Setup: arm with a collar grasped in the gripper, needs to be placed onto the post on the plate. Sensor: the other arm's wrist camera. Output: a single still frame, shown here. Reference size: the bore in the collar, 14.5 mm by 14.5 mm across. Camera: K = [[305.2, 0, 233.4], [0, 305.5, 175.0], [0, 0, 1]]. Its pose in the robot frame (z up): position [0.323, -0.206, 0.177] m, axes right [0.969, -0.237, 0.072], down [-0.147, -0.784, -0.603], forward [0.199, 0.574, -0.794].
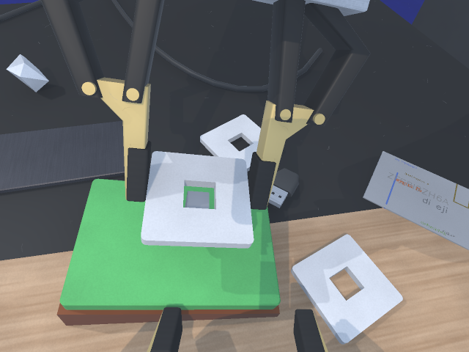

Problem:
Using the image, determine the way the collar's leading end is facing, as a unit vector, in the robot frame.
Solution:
[-0.13, 0.03, -0.99]

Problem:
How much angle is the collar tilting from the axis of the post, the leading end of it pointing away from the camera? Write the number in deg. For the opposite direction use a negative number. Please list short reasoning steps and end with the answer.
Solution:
If it were straight, the collar would be seen about 33° from end-on
It's seen about 32° from end-on
Its tail end leans 33 - 32 = 1° nearer to the camera, so its leading end points further from the camera
=> 1

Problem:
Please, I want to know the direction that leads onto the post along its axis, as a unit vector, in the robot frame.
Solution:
[-0.14, 0.03, -0.99]
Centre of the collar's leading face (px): [198, 199]
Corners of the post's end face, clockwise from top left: [187, 190], [209, 192], [209, 211], [186, 209]
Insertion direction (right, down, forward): [-0.21, 0.60, 0.77]
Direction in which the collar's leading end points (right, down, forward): [-0.20, 0.59, 0.78]
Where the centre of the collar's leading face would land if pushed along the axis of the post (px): [198, 202]
